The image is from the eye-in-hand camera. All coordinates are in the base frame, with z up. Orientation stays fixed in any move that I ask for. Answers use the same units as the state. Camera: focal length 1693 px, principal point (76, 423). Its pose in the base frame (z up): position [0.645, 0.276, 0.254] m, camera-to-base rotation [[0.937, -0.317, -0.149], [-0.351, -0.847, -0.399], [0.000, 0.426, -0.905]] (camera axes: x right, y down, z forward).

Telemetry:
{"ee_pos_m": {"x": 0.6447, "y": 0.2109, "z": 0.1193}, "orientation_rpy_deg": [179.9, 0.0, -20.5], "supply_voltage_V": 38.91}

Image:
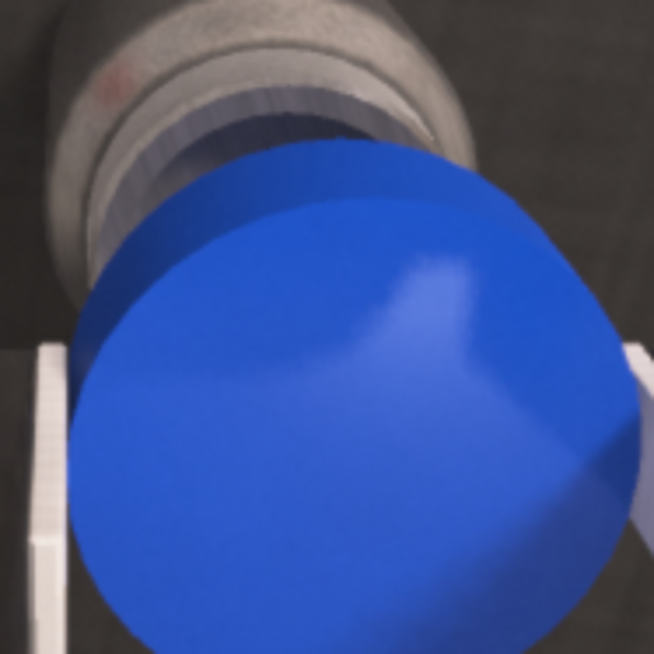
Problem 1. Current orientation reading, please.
[179.9, 0.0, -20.5]
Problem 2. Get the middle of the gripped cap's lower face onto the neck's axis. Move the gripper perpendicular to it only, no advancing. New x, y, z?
{"x": 0.6442, "y": 0.2109, "z": 0.1193}
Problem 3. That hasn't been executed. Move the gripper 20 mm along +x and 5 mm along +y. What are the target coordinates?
{"x": 0.6647, "y": 0.2159, "z": 0.1193}
